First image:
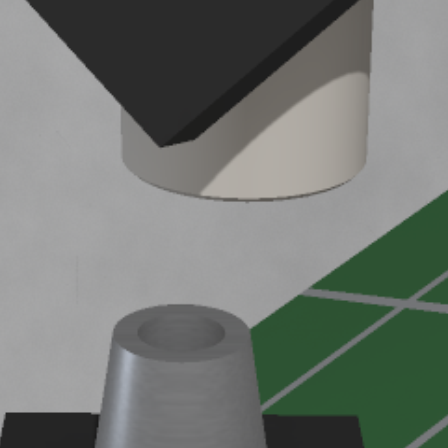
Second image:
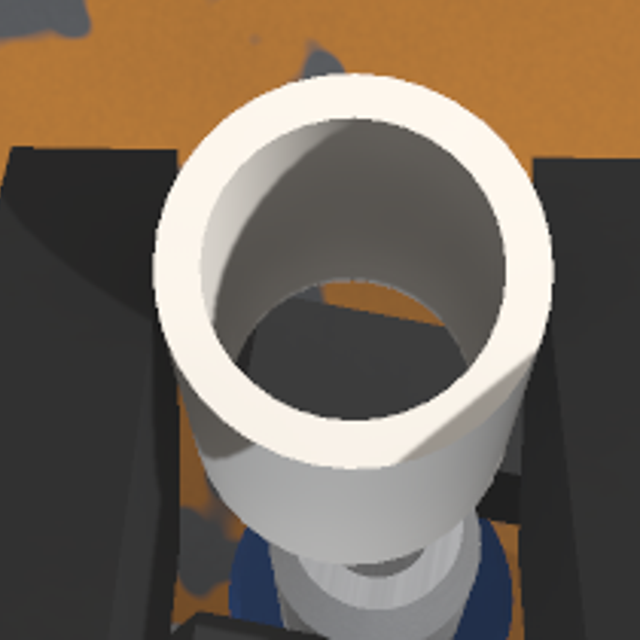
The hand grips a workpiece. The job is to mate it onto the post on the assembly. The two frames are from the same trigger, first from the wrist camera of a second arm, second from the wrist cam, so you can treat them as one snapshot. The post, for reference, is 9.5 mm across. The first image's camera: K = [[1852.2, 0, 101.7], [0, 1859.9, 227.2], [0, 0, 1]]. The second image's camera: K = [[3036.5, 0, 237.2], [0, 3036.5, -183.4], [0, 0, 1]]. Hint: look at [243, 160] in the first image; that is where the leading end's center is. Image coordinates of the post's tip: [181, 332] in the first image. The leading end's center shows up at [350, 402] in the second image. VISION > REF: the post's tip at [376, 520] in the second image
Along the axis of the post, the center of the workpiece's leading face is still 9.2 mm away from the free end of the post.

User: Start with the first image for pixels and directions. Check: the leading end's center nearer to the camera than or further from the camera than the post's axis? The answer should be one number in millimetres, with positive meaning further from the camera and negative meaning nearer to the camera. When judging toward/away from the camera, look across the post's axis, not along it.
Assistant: 1.8

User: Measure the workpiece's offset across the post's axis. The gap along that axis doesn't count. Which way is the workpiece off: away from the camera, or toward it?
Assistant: away

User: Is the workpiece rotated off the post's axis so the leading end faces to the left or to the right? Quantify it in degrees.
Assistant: 0 degrees

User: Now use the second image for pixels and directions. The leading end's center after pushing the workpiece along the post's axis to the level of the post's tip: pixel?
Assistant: [350, 438]

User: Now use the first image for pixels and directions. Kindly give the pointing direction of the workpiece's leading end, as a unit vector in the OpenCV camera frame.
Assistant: [0.01, 0.93, 0.37]

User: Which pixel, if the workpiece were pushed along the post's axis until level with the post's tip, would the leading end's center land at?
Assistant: [240, 319]

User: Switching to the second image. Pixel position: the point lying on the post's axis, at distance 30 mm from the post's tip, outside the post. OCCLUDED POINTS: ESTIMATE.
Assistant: [386, 404]

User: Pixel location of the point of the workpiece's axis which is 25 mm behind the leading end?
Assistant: [352, 274]

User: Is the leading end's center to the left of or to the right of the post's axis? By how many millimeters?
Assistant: Left, 1.1 mm

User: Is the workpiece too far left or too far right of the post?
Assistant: left
